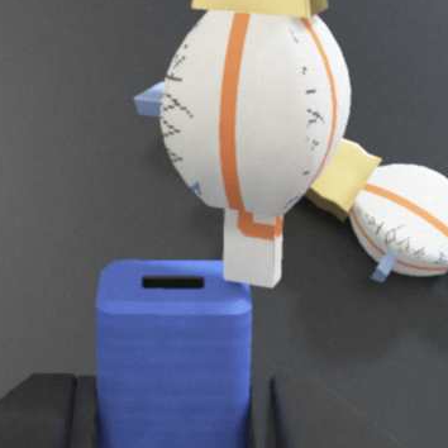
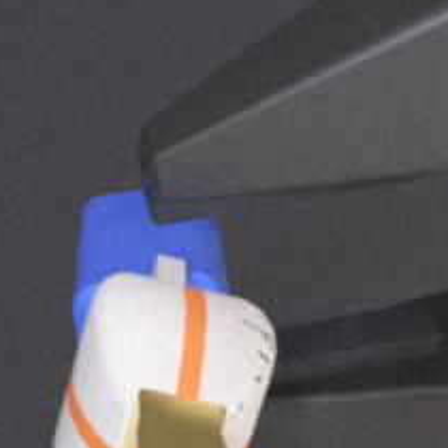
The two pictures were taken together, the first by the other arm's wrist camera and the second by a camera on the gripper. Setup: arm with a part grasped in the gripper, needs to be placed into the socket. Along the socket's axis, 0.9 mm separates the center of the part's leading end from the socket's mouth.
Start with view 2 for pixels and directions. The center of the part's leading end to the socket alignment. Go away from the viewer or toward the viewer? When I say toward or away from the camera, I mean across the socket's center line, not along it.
Away
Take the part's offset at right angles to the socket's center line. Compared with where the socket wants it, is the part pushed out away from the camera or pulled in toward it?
Pulled in
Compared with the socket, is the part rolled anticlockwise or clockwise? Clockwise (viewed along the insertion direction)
Clockwise
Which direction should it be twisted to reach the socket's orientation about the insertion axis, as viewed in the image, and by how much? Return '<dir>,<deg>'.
counterclockwise,23
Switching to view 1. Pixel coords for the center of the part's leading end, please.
[251, 279]
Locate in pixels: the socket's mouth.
[173, 282]
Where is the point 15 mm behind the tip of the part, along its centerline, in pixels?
[256, 131]
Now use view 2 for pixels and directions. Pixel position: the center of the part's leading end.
[163, 285]
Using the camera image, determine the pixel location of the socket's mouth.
[161, 365]
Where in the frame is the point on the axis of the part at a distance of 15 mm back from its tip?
[162, 380]
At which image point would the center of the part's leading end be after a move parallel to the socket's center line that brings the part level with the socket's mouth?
[163, 279]
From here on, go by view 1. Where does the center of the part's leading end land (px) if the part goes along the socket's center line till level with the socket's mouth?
[251, 288]
